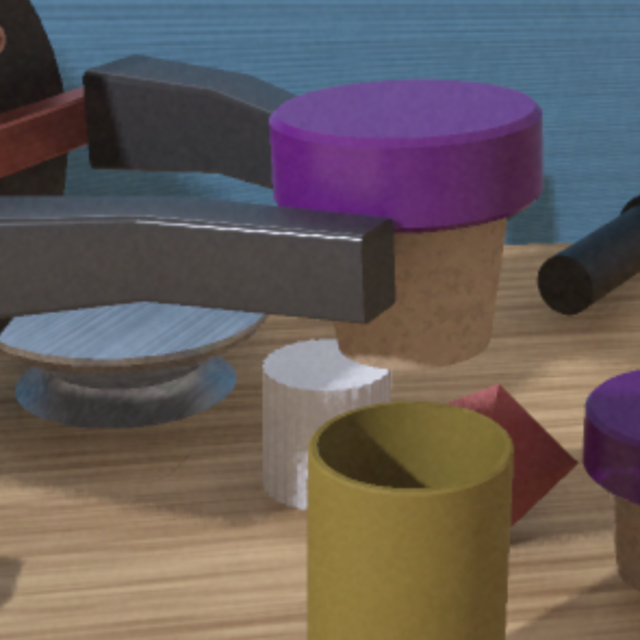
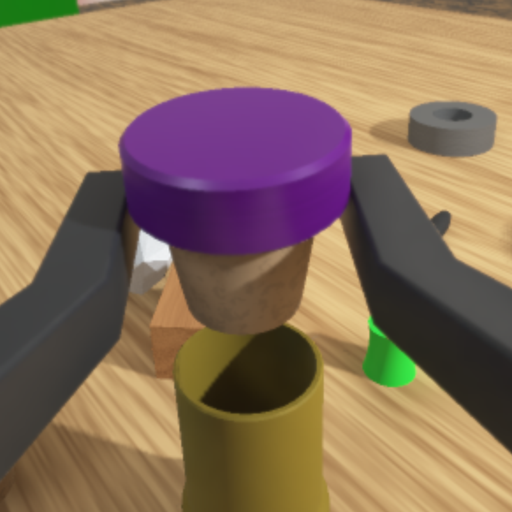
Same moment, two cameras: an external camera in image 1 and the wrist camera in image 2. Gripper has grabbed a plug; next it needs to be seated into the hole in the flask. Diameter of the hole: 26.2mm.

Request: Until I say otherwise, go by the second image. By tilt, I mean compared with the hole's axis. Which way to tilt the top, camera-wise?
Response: Away from the camera.
